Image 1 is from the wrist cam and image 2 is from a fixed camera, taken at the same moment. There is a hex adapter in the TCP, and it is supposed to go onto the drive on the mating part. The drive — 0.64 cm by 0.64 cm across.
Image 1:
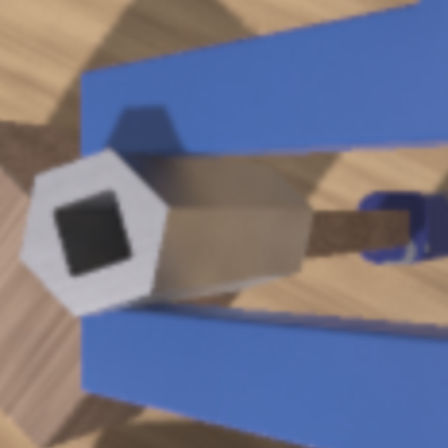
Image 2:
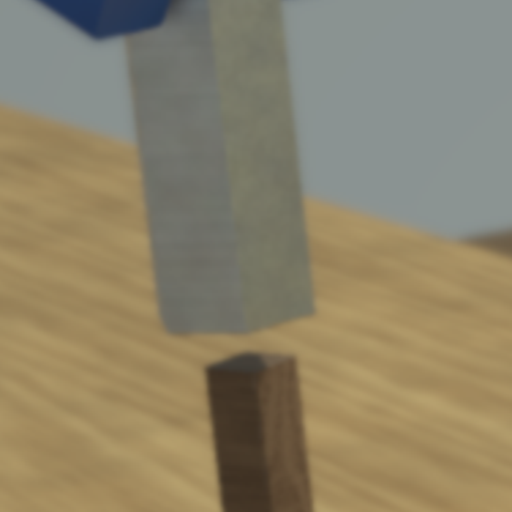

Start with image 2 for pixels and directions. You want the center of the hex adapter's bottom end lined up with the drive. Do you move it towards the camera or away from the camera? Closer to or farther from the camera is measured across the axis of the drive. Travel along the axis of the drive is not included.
away

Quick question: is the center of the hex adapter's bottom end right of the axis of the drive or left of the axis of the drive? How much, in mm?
0.8 mm left

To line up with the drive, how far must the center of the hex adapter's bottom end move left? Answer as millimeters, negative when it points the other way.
-0.8

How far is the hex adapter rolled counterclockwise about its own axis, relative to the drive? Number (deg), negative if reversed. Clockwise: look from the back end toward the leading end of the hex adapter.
+17.3
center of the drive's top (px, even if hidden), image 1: (268, 236)
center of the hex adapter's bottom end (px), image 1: (256, 227)
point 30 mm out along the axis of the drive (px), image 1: (184, 242)
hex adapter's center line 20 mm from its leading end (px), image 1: (200, 229)
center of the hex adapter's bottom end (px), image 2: (236, 316)
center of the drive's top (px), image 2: (250, 361)
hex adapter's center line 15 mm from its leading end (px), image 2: (218, 156)
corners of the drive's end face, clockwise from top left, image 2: (202, 367), (246, 350), (298, 355), (254, 372)
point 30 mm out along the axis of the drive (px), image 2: (213, 40)
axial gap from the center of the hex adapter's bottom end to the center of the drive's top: 4.6 mm
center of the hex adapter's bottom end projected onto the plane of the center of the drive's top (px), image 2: (242, 364)
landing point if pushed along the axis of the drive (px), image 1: (268, 227)
